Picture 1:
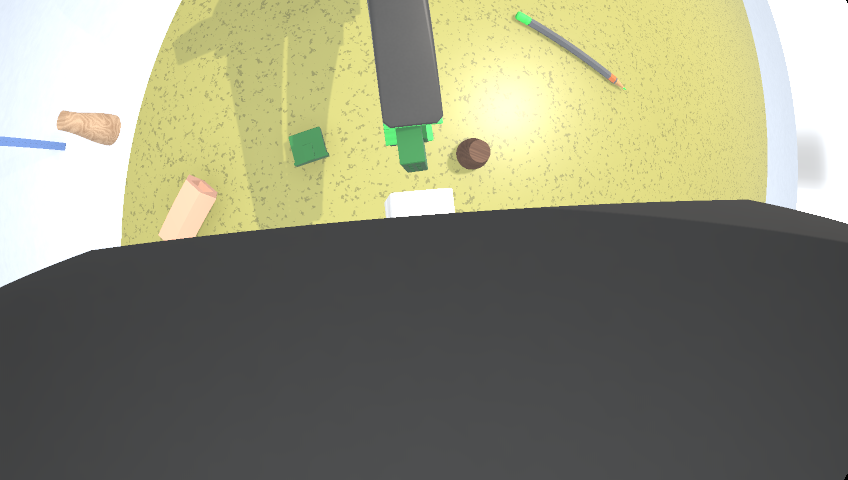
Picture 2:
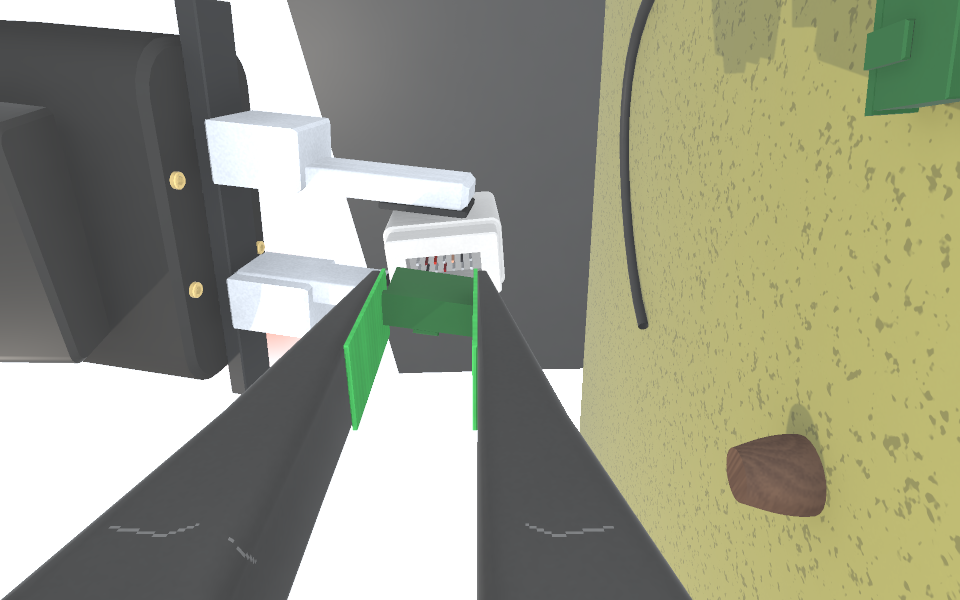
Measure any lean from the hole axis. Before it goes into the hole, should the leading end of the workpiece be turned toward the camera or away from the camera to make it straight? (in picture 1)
toward

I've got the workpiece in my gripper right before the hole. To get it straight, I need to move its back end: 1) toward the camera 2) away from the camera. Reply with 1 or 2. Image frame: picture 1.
2

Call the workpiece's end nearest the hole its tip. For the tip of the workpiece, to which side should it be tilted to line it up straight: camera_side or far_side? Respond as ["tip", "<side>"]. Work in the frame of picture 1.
["tip", "camera_side"]

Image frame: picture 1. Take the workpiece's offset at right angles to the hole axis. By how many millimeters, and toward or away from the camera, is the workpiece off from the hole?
2.3 mm toward the camera.

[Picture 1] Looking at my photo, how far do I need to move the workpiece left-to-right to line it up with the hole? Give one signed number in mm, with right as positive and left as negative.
-1.5 mm
